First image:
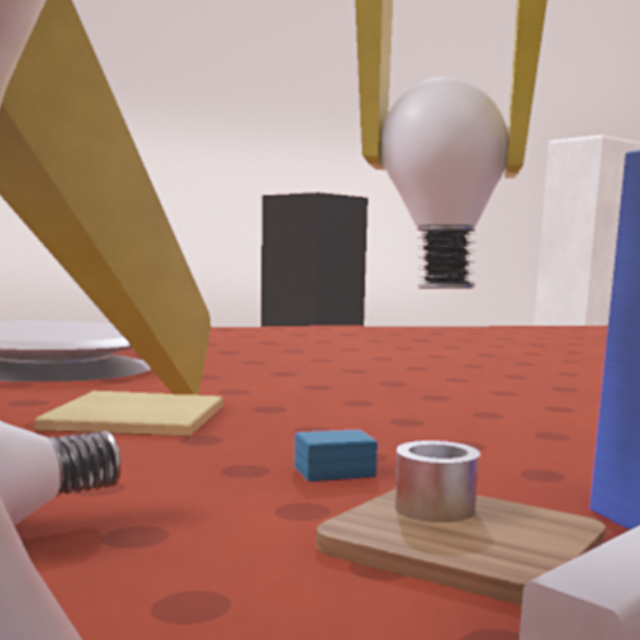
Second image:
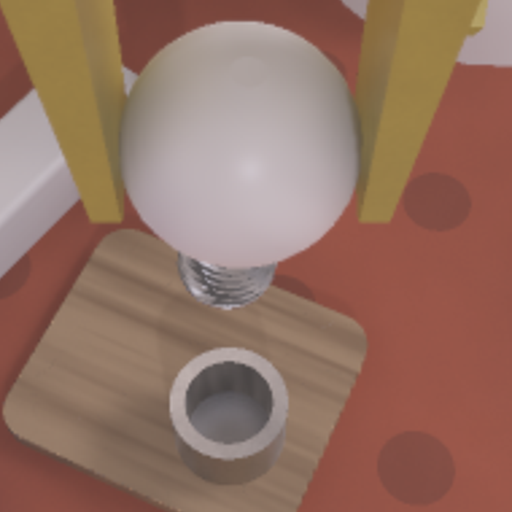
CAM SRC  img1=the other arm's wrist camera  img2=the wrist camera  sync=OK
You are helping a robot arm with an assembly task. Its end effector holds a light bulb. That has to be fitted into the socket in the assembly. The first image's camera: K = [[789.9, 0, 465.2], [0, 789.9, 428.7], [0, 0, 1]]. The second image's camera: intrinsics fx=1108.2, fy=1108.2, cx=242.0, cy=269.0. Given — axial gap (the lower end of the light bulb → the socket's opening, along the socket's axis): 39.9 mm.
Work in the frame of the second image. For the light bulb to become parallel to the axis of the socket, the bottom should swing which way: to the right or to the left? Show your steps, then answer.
Bottom at (226, 267)
30 mm back along its center line: (239, 150)
If it were straight, that would be at (222, 146)
The difference has a component of 16.8 px to the right
At about 8.52 px/mm, that's 16.8 / 8.52 = 2.0 mm
Its top leans asin(2.0 / 30) = 4° that way, so its bottom points to the left
Answer: right
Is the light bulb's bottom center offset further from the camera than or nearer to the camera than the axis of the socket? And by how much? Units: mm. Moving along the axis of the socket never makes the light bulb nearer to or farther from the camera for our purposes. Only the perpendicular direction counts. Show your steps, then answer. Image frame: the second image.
The second image: bottom at (226, 267), socket at (228, 402)
The first image: bottom at (446, 288), socket at (438, 451)
Let g be the gap along the axis, d the offset away from the second image's camera, and s the offset to the right in the second image
s ≈ 0.2 mm
In the second image it looks 18.9 mm out along the axis: 0.36 g + 0.93 d = 18.9
In the first image it looks 37.4 mm out along the axis: 0.97 g - 0.25 d = 37.4
Solving: g = 39.8 mm, d = 4.9 mm
Answer: 4.9 mm further
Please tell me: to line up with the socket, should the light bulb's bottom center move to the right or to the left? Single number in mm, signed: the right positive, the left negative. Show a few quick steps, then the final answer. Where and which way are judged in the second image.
Bottom at (226, 267), socket at (228, 402)
Gap along the axis ≈ 39.9 mm
Pushed straight in, it lands at (229, 375)
Its miss has a component of 0.9 px to the right
Scale that way ≈ 5.81 px/mm
Offset = 0.9 / 5.81 = 0.2 mm
Answer: -0.2
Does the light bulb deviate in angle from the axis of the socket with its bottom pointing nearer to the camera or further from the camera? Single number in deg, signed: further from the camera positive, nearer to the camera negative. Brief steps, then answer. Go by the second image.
If it were straight, the light bulb would be seen about 28° from end-on
It's seen about 27° from end-on
Its top leans 28 - 27 = 1° nearer to the camera, so its bottom points further from the camera
Answer: +1
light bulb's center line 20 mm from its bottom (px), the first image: (445, 198)
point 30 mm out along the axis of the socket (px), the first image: (445, 329)
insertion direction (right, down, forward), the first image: [-0.06, 0.97, 0.22]
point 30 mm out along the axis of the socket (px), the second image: (226, 327)
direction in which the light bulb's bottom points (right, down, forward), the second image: [-0.07, 0.45, 0.89]
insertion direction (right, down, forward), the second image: [0.00, 0.47, 0.88]
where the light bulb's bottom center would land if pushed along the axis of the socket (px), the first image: (437, 456)
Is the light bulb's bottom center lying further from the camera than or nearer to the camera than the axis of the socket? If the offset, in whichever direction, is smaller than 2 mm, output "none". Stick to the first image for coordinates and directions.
nearer
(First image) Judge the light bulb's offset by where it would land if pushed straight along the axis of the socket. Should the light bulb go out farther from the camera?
Yes
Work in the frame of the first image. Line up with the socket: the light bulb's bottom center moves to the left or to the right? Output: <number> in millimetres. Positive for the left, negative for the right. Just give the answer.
-0.2
